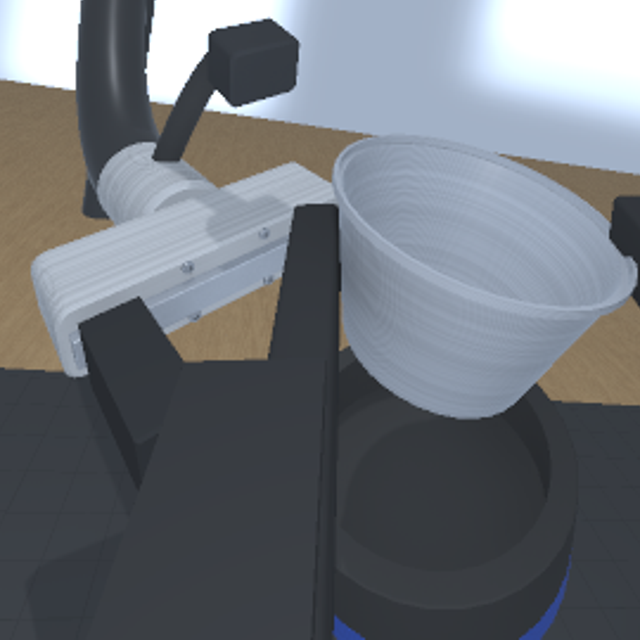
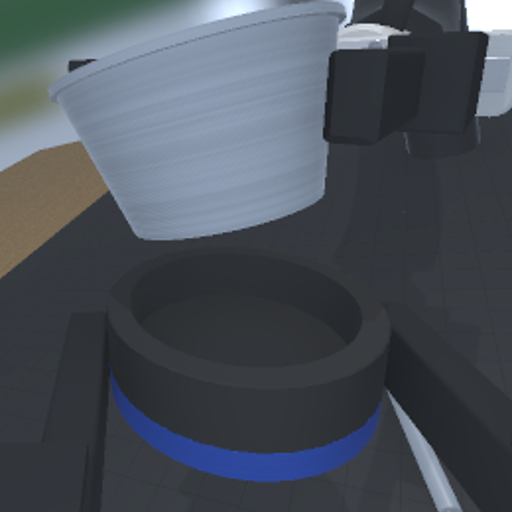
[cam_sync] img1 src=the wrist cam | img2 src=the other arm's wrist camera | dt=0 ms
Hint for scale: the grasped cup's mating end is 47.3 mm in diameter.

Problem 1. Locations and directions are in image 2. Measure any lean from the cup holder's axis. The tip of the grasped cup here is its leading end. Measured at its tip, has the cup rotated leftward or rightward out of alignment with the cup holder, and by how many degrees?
Rightward, 14°
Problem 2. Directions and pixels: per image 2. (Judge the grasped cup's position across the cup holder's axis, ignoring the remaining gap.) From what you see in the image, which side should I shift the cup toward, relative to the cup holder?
The right
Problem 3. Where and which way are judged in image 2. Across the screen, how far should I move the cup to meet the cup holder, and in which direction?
4 mm to the right
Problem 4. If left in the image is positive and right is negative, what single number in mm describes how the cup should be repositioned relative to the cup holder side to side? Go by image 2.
-4 mm
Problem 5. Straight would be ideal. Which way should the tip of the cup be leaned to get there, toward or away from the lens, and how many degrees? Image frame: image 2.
Away from the lens, 6°
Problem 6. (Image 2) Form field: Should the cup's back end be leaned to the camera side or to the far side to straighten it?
The back end should be leaned 6° to the camera side.
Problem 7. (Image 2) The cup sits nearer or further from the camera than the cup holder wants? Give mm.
Nearer, 4 mm.
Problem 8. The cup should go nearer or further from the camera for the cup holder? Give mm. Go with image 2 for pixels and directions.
Further, 4 mm.
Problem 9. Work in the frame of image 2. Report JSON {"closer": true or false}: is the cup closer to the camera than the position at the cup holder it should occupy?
{"closer": true}
